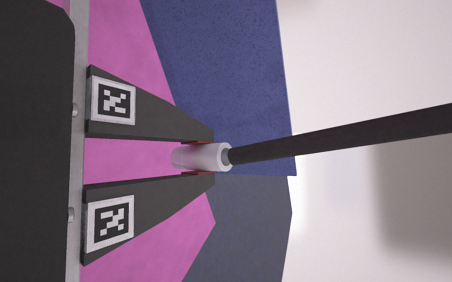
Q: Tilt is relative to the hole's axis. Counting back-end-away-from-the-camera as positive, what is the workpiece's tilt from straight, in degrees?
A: 5 degrees
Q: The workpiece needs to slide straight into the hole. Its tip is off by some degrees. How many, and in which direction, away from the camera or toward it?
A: 5 degrees, toward the camera.
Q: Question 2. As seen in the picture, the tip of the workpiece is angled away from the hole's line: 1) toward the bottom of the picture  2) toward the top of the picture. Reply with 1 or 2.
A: 1
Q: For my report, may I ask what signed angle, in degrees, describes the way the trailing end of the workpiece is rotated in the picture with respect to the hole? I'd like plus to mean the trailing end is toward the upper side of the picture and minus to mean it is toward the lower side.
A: +7°
